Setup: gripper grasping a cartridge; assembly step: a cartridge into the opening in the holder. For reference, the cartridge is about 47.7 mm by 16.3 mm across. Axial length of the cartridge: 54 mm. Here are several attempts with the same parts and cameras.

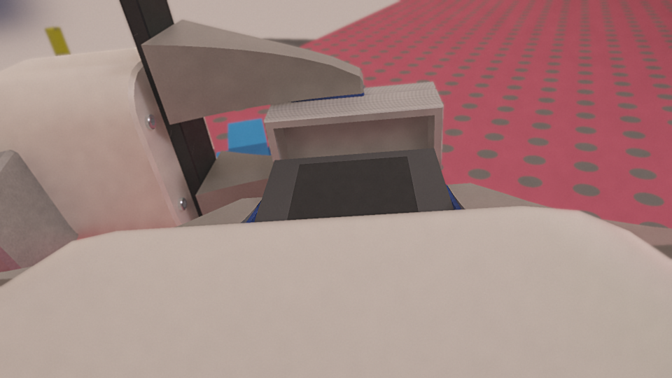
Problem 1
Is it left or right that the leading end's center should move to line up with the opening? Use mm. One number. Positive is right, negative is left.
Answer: 0.0

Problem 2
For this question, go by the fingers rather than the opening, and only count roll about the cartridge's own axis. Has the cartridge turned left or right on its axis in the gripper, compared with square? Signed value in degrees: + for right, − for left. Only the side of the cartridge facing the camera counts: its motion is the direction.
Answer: 0.0
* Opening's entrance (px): (355, 151)
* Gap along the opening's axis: 15.4 mm

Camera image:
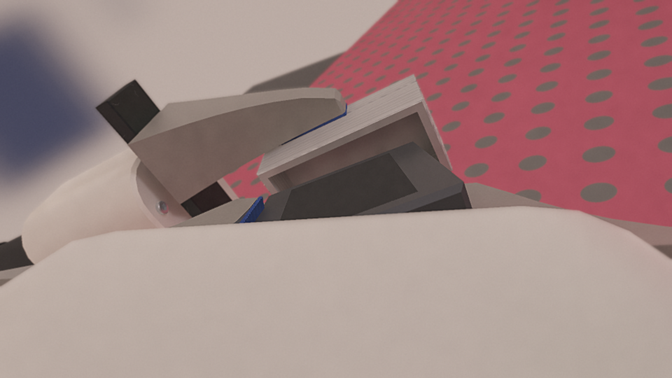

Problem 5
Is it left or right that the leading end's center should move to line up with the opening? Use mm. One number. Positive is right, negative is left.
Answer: 1.3

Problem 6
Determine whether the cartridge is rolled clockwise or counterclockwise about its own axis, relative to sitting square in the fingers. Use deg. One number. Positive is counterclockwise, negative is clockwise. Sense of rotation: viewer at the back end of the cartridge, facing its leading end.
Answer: 15.9
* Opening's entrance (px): (353, 173)
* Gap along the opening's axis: 7.3 mm

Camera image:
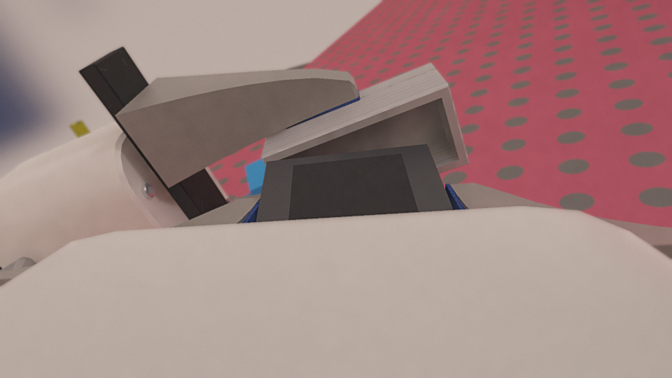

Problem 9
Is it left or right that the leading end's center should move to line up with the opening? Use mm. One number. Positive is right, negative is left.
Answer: 6.1

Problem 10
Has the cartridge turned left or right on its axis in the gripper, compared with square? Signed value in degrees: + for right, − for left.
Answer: 0.3
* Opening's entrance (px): (366, 160)
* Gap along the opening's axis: 0.9 mm

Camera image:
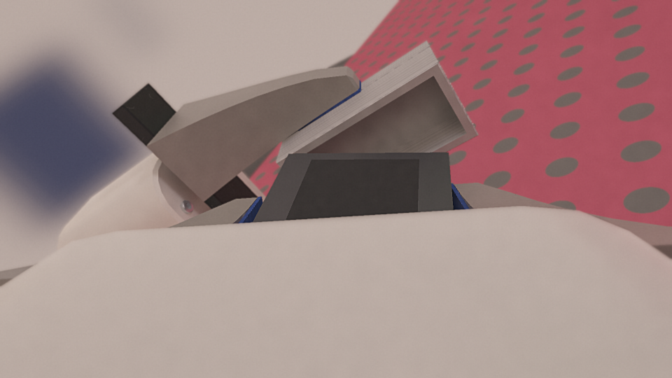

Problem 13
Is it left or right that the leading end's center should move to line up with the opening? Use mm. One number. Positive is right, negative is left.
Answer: 2.3

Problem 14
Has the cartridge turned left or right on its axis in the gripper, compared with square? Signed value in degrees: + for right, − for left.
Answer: -0.1
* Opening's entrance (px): (374, 149)
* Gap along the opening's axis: 6.7 mm

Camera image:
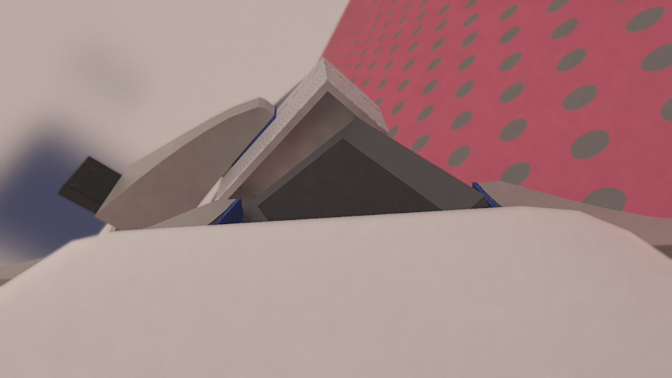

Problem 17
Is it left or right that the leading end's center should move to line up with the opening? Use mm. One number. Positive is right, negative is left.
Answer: -2.4

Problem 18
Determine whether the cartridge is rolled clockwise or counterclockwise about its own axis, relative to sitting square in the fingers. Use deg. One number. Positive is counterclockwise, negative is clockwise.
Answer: 21.1
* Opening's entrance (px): (298, 168)
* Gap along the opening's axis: 12.2 mm

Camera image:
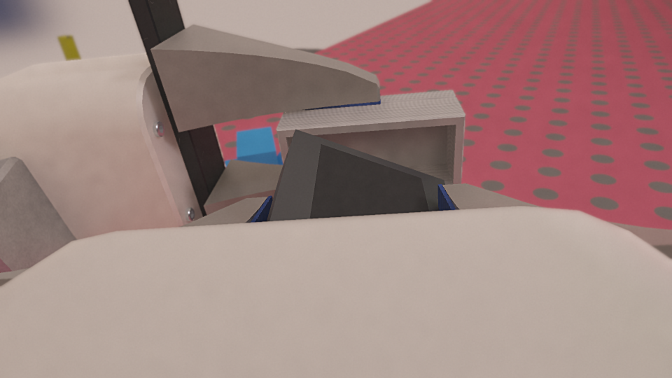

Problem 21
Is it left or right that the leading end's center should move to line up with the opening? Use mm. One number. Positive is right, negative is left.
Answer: 3.1

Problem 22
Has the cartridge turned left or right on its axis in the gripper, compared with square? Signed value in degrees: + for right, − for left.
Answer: 26.3
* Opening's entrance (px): (371, 161)
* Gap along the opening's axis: 8.1 mm

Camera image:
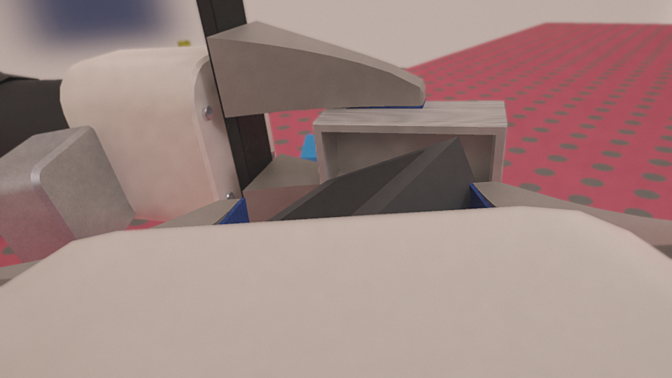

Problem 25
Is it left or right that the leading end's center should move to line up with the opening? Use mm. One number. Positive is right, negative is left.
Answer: 0.2

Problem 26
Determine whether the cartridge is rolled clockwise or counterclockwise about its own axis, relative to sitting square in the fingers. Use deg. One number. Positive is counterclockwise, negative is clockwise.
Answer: 22.1
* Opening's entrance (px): (403, 165)
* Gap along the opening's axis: 7.0 mm

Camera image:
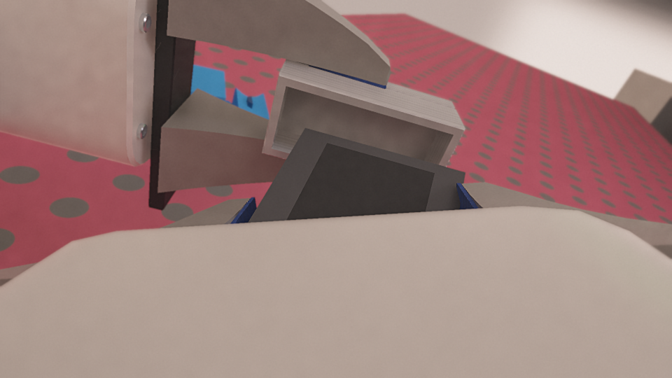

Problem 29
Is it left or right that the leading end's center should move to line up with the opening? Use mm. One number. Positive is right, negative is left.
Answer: -5.4

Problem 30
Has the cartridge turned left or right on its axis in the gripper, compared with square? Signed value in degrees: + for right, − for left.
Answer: 11.4
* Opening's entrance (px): (360, 141)
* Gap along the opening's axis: 8.1 mm
